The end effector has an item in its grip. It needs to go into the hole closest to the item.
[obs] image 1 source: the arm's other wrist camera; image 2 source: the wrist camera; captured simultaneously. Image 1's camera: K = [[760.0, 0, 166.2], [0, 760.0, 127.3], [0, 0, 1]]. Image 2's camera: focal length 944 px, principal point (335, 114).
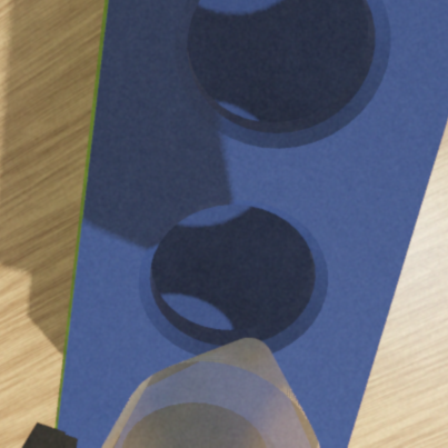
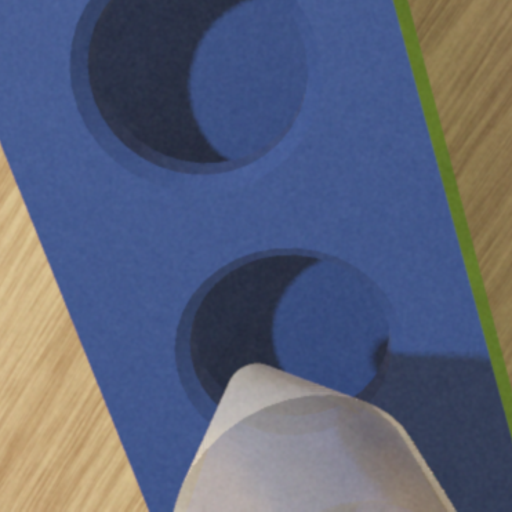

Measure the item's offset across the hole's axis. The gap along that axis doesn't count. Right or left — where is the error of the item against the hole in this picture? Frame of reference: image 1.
Right

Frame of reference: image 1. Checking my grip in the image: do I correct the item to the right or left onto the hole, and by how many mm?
Left, 1.8 mm

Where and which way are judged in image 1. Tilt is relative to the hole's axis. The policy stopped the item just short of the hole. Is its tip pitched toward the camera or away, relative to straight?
Its tip is pitched away from the camera.

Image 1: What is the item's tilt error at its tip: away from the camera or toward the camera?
The tip is off by 8.9° away from the camera.

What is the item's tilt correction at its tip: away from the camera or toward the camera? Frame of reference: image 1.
The tip needs 8.9° toward the camera.

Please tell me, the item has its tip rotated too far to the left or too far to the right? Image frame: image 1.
Too far to the right.

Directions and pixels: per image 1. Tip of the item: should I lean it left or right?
Left.

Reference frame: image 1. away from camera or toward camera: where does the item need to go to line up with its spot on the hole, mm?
toward camera, 5.1 mm
